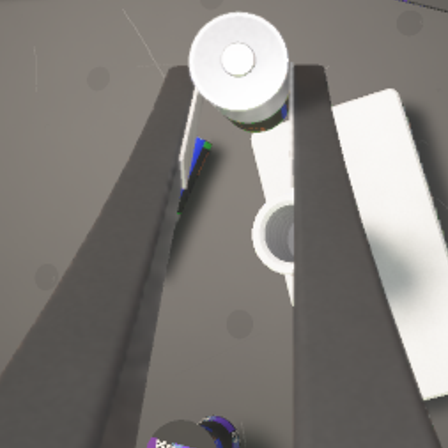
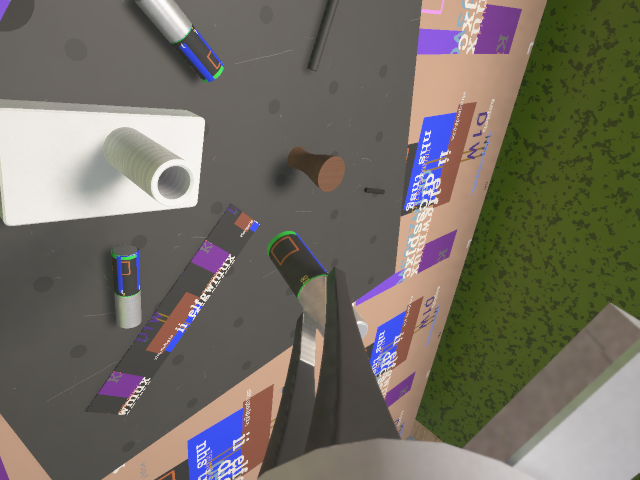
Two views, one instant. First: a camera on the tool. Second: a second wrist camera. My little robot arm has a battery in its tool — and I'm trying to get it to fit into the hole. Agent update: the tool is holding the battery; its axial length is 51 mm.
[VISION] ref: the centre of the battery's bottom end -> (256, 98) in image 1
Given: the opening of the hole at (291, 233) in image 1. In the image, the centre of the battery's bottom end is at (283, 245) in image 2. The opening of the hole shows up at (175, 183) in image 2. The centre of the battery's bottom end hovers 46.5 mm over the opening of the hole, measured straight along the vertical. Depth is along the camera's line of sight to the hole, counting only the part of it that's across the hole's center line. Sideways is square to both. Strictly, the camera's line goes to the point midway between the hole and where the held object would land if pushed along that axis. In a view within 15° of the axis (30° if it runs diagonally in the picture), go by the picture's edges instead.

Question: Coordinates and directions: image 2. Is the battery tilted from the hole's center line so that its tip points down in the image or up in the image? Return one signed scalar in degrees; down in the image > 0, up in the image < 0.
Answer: -15
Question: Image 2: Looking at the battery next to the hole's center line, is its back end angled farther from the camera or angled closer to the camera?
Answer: Closer
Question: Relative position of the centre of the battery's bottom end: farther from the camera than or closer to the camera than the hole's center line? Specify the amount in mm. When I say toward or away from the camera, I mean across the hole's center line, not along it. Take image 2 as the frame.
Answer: Farther, 24 mm
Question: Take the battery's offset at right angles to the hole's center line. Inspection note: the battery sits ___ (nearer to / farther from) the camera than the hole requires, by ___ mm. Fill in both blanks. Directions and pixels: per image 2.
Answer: Farther from, 24 mm
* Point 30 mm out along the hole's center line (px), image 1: (258, 223)
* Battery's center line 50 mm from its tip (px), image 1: (238, 60)
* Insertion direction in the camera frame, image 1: [0.23, 0.22, 0.95]
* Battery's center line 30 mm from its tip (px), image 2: (320, 296)
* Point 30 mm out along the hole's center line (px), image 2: (214, 211)
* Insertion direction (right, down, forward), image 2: [-0.67, -0.42, 0.61]
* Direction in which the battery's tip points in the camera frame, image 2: [-0.48, -0.60, 0.64]
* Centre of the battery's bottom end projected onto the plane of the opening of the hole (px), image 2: (219, 202)
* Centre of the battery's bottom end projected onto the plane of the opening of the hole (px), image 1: (306, 139)
